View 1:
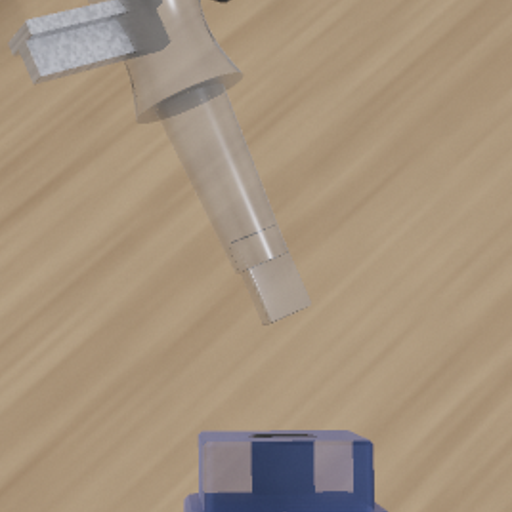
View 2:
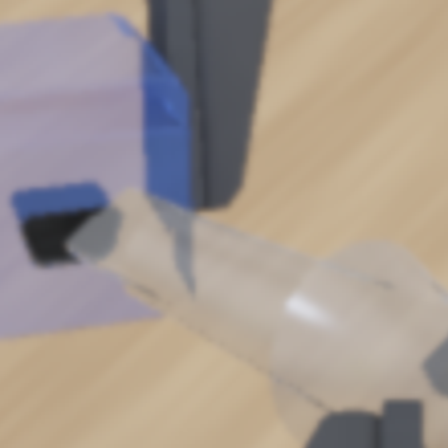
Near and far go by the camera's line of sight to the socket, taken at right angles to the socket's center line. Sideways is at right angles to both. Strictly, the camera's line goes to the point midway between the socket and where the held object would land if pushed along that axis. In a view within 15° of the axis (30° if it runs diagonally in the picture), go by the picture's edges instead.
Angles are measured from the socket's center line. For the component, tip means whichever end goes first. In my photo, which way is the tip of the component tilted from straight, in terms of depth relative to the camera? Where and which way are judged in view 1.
Away from the camera

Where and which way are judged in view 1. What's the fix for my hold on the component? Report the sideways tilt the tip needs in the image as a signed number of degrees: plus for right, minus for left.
-23°

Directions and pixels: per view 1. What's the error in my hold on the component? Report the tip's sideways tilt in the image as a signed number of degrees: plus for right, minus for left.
23°

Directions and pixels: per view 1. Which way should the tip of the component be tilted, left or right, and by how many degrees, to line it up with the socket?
Left, 23 degrees

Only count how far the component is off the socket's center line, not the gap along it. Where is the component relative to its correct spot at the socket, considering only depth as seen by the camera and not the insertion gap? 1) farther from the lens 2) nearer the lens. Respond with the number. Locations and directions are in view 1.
2

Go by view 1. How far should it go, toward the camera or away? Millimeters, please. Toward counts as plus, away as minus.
-4.9 mm
